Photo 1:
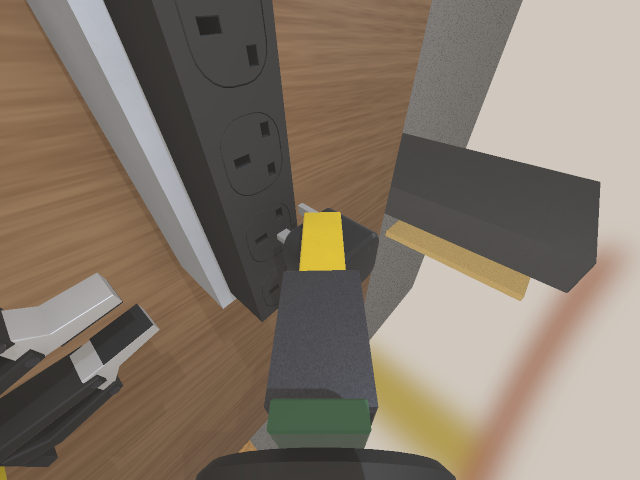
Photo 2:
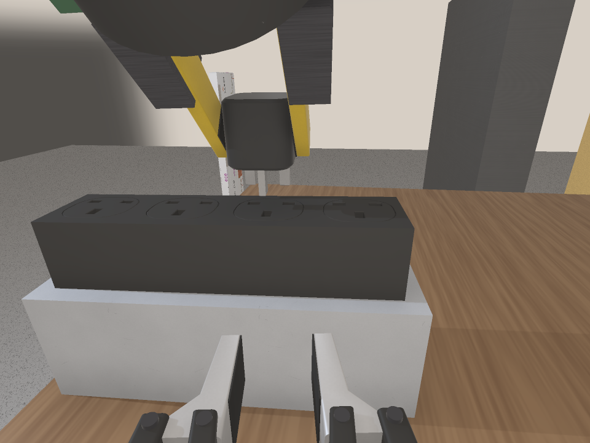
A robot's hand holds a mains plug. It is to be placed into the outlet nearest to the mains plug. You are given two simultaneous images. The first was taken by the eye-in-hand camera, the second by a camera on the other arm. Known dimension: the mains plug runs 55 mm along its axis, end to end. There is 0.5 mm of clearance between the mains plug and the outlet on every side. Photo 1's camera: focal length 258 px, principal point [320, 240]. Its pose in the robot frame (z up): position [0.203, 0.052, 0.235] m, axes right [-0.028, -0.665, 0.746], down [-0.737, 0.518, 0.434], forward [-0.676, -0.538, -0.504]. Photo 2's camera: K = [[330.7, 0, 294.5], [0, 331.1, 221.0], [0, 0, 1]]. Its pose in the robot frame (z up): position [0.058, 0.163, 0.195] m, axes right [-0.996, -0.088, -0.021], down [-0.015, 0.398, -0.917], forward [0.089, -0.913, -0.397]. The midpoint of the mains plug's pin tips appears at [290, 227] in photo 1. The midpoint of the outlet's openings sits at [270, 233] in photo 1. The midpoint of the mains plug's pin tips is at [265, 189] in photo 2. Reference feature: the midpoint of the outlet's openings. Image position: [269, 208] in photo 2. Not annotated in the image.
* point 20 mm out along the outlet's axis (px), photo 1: [291, 247]
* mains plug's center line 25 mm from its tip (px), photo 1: [317, 246]
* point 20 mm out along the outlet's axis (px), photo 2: [267, 176]
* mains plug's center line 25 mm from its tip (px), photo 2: [263, 149]
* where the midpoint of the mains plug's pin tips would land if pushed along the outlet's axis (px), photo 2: [266, 202]
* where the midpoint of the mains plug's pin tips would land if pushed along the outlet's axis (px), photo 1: [281, 222]
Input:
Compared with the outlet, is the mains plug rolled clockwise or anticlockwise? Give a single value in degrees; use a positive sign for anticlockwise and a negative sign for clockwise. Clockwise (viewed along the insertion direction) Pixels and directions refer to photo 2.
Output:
0.2
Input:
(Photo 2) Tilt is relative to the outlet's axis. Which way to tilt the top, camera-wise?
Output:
Away from the camera.
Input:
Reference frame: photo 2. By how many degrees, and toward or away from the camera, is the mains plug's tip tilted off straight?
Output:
2.5 degrees, away from the camera.
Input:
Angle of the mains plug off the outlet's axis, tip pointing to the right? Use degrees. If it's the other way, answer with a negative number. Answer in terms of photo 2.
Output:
-0.3
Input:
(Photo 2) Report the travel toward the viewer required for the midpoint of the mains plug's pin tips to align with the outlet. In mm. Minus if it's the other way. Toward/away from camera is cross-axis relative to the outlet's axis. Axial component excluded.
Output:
10.3
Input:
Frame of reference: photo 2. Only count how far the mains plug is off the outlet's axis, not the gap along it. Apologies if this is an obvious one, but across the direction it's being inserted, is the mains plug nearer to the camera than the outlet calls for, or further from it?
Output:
further
